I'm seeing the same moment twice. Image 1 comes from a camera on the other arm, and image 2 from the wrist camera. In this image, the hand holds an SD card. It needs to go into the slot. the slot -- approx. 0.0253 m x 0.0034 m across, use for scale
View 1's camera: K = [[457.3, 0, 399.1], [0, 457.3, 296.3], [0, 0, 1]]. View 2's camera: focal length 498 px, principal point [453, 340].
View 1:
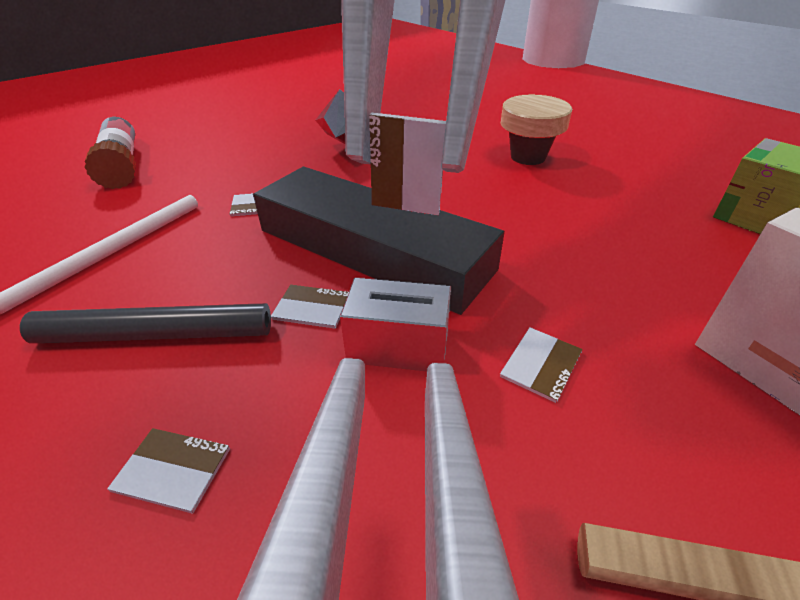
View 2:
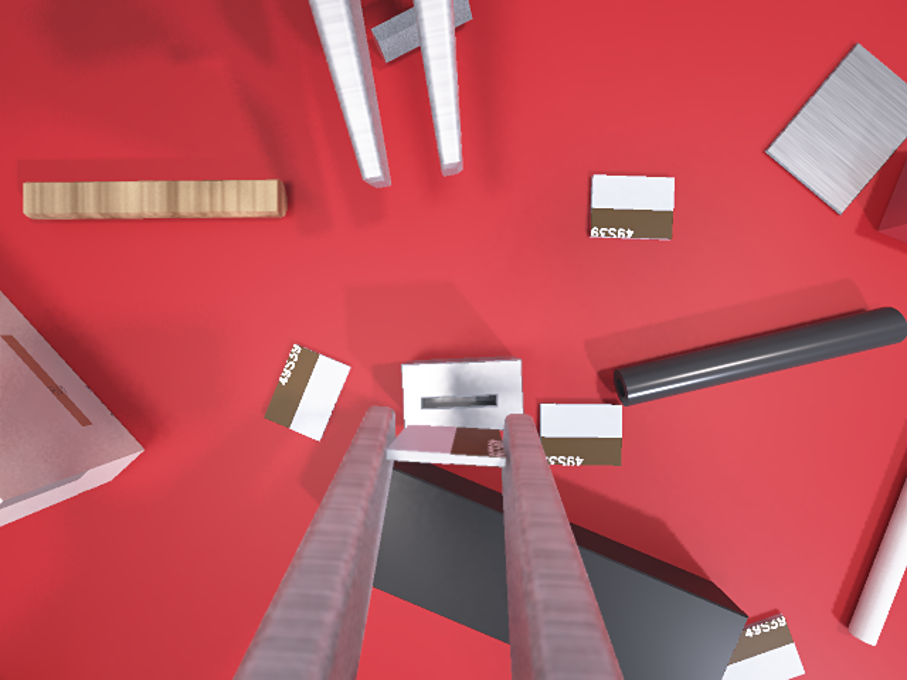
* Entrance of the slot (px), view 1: [401, 297]
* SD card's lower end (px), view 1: [405, 209]
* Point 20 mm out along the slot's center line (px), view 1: [400, 258]
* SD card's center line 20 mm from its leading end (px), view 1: [406, 155]
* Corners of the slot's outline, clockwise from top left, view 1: [371, 292], [432, 297], [431, 303], [369, 297]
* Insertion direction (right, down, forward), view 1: [0.02, 0.75, 0.66]
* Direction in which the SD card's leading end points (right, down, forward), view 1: [-0.02, 0.74, 0.67]
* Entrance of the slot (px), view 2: [459, 402]
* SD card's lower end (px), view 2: [453, 430]
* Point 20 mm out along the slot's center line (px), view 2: [459, 410]
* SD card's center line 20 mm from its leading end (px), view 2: [448, 446]
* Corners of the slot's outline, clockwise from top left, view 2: [422, 398], [496, 395], [496, 405], [422, 408]
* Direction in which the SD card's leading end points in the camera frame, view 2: [0.05, 0.01, 1.00]
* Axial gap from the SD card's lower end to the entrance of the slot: 39.9 mm
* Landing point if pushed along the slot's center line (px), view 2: [454, 408]
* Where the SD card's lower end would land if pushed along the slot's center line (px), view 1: [406, 294]
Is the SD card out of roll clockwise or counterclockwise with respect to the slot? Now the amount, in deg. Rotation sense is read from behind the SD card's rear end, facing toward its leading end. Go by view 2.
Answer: Clockwise, 5 deg
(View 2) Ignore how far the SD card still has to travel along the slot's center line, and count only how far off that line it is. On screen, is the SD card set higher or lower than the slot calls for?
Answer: lower
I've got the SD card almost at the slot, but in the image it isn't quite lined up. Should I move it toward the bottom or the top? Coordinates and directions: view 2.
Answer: top
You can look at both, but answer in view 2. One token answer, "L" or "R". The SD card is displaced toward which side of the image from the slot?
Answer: L
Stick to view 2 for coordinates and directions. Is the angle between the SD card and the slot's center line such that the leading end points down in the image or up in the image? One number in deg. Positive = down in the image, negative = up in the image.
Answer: 1
